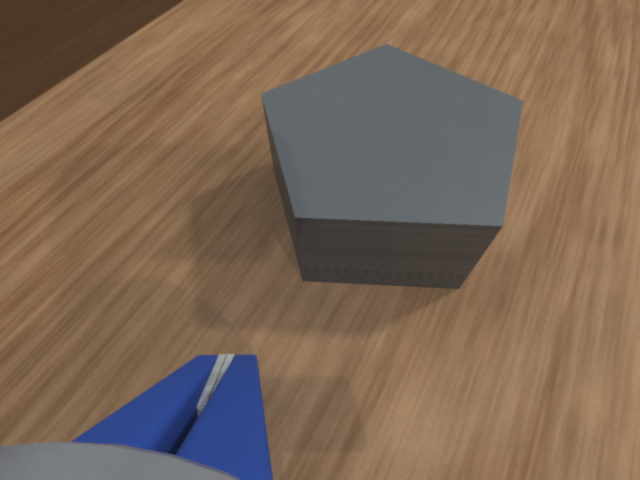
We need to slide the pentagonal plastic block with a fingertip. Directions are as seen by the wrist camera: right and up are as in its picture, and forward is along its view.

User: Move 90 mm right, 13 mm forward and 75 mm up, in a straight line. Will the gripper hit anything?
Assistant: Yes.

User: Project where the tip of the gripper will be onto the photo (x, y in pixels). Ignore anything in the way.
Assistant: [527, 106]

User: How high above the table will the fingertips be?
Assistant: 34 mm

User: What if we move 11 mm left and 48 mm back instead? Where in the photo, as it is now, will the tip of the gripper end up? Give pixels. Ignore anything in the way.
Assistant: [73, 462]

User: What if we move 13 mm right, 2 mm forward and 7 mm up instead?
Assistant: [275, 333]
